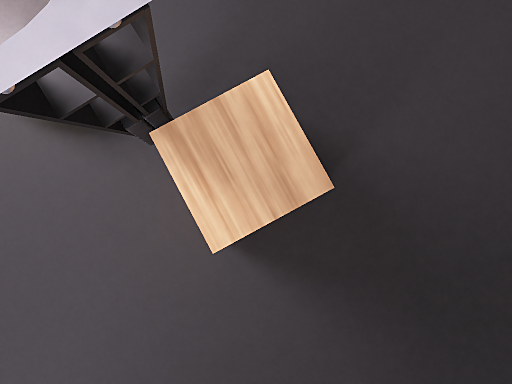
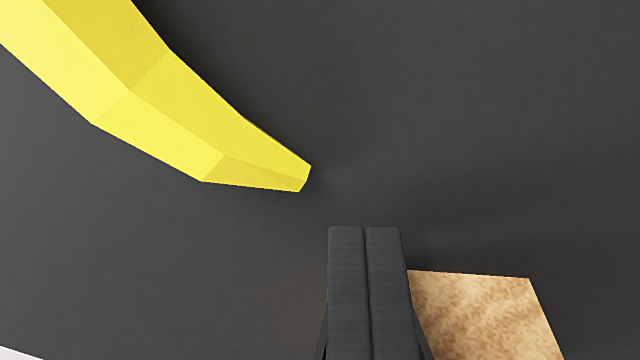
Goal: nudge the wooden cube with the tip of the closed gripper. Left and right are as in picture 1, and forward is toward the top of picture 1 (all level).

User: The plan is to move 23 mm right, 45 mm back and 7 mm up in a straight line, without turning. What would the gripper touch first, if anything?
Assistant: The wooden cube
